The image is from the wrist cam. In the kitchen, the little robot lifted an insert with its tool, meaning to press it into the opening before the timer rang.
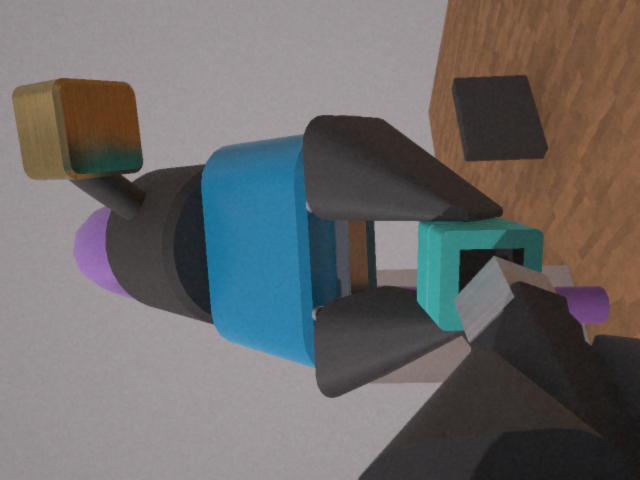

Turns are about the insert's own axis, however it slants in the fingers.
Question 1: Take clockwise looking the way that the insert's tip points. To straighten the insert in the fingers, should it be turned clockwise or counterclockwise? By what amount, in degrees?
29 deg counterclockwise
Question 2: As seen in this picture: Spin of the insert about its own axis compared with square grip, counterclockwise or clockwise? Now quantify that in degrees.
29 deg clockwise
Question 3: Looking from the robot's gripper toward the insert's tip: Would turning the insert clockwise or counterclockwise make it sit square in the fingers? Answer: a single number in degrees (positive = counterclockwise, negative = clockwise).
29
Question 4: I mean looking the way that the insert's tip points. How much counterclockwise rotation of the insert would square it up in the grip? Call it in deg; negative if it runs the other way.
29
